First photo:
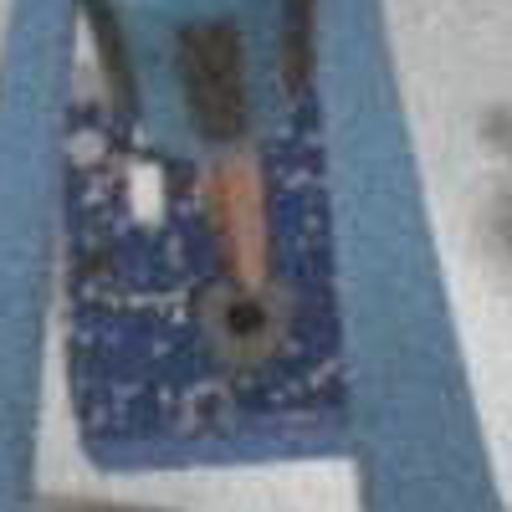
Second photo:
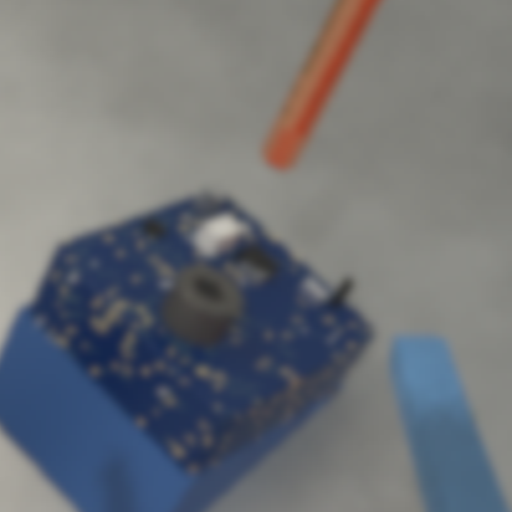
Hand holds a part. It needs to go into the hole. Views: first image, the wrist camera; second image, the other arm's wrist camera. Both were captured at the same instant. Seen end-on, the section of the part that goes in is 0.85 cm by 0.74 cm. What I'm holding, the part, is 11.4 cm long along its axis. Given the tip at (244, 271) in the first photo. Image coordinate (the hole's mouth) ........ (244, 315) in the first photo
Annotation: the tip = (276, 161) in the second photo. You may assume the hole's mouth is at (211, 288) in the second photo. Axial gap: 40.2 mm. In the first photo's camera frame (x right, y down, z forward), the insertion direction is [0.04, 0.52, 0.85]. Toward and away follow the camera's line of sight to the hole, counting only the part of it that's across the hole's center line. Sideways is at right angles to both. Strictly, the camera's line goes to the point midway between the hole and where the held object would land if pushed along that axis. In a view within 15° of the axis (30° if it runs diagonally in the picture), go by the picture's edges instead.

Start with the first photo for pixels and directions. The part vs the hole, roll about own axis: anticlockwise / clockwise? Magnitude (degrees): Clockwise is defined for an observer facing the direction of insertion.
Hard to tell from this view: probably between 10° clockwise and 18° anticlockwise. I'd look again from closer, or from another side.
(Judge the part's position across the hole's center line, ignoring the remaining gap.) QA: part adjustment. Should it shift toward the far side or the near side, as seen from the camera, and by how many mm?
Far side, 4 mm
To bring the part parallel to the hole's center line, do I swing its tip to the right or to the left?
left
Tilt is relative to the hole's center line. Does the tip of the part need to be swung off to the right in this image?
No.
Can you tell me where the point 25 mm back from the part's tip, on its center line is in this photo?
(236, 220)
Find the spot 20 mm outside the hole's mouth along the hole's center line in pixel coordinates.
(244, 284)
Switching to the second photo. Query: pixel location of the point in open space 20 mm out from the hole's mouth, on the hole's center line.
(247, 226)
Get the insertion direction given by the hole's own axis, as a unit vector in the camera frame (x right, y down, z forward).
[-0.38, 0.68, 0.63]
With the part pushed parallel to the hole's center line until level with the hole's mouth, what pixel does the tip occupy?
(201, 292)
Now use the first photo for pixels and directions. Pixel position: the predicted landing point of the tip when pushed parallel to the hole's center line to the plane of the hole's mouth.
(245, 334)
